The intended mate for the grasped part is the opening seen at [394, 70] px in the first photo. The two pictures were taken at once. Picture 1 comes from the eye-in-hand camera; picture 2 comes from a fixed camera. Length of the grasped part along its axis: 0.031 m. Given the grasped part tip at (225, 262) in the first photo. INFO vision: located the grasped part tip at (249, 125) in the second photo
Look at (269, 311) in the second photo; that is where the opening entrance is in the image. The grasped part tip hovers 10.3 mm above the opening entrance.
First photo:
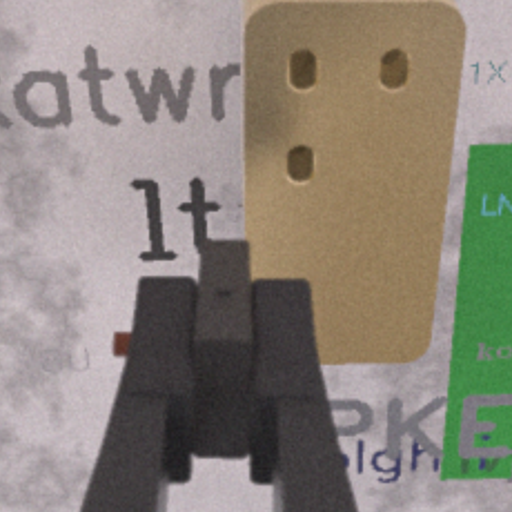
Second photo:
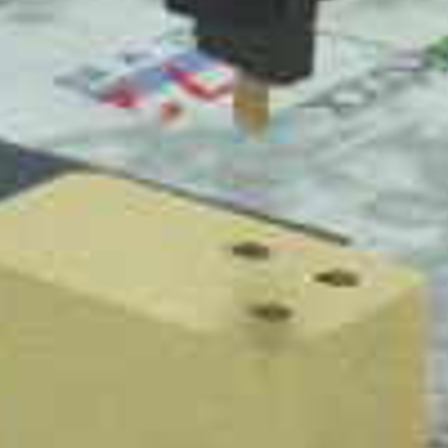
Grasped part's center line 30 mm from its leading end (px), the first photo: (222, 396)
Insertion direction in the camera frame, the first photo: [0.00, -0.55, 0.84]
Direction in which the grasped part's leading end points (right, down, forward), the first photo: [-0.01, -0.44, 0.90]
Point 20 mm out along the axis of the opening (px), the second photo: (262, 141)
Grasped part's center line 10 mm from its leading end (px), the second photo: (254, 47)
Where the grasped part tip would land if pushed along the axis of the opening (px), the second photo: (253, 207)
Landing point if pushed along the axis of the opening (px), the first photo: (225, 219)
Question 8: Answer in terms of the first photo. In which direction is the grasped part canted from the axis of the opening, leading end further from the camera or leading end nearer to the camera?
Further
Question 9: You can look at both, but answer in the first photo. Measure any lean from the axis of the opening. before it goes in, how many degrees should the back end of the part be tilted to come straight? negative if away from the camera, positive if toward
-7.0°
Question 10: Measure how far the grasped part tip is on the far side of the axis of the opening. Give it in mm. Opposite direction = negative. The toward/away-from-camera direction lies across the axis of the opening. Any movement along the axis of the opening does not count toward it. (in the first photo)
18.7
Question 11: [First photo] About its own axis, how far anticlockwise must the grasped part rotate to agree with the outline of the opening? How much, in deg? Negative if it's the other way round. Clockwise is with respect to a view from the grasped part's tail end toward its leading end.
1.8
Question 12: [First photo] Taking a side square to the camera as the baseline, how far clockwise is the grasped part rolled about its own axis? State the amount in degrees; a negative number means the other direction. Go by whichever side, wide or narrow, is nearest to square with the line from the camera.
-0.1
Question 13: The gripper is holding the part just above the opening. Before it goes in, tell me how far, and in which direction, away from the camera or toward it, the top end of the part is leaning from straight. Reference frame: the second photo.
5.0 degrees, toward the camera
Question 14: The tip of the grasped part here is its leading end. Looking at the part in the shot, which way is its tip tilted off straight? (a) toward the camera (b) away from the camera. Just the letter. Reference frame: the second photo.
b
